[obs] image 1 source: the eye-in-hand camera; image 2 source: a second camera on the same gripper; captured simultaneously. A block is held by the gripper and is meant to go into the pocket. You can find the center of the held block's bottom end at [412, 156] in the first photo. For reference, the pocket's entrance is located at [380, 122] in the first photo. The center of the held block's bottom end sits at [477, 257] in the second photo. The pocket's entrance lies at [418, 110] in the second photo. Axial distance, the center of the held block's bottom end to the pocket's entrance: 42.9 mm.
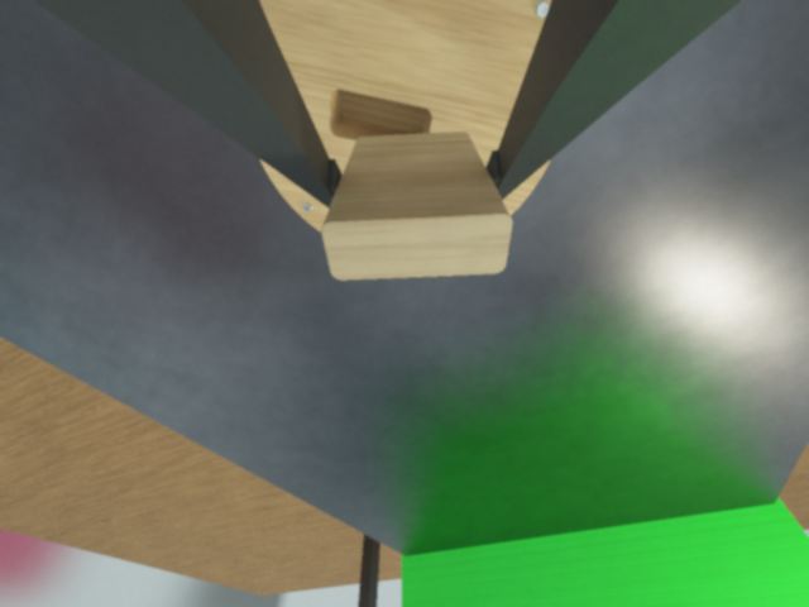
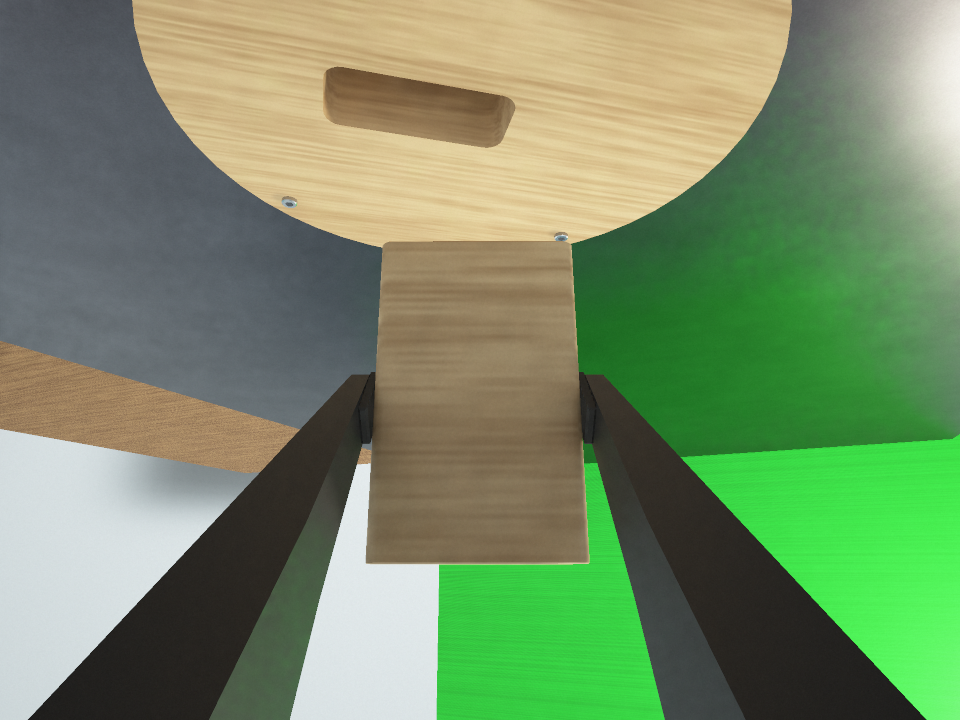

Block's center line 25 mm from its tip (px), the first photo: [413, 178]
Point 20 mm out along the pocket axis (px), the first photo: [377, 133]
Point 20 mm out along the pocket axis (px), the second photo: [416, 173]
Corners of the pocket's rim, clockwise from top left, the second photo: [322, 63], [519, 98], [498, 150], [322, 122]
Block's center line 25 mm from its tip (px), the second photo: [477, 349]
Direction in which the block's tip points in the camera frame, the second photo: [0.00, -0.95, 0.32]
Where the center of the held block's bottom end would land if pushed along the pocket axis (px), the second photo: [477, 120]
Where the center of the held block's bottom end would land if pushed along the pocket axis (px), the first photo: [411, 129]
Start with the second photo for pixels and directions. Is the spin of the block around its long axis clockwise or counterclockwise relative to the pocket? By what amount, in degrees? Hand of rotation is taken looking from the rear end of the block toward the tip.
14 deg counterclockwise
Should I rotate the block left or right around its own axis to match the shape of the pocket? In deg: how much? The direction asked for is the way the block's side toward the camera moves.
14 deg right
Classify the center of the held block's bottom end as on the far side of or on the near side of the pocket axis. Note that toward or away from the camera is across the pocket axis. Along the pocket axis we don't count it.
Far side
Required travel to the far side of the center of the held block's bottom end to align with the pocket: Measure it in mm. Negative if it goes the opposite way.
-3
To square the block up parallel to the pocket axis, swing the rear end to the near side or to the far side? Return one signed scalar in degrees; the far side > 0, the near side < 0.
0
